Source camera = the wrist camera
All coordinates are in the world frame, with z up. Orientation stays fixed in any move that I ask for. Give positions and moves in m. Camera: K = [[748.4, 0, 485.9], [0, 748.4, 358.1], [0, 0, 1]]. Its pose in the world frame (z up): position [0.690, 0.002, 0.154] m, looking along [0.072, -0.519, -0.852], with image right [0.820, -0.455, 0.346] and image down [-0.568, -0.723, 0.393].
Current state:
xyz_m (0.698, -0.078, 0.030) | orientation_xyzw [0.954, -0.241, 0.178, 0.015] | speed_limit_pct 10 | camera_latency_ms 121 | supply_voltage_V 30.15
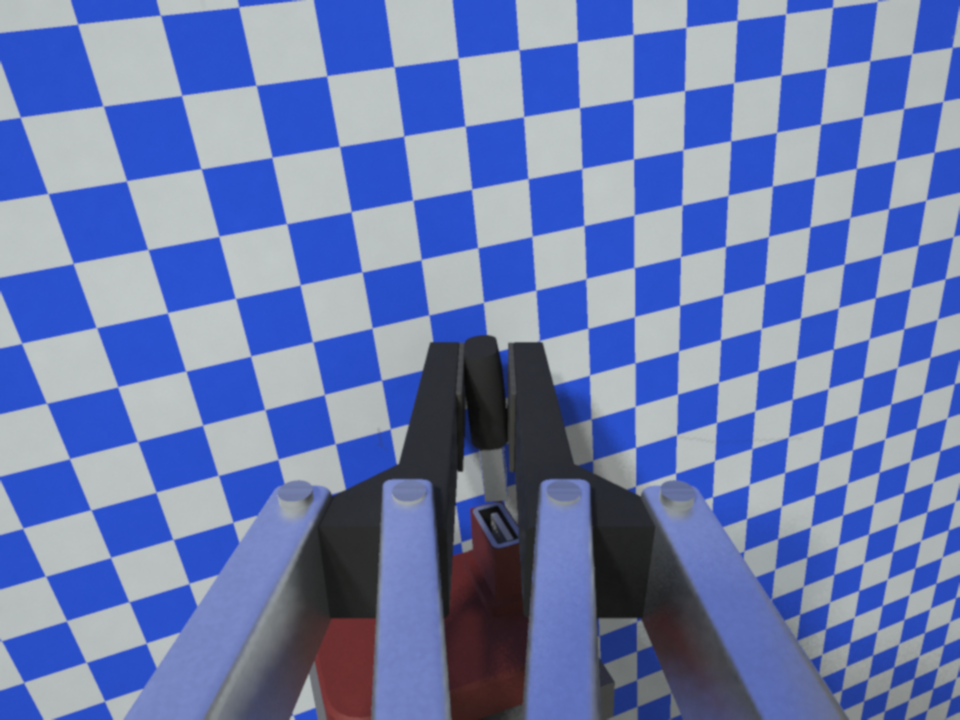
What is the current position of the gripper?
(0.698, -0.078, 0.030)
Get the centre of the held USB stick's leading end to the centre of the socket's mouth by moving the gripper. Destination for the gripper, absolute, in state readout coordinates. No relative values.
(0.694, -0.087, 0.030)
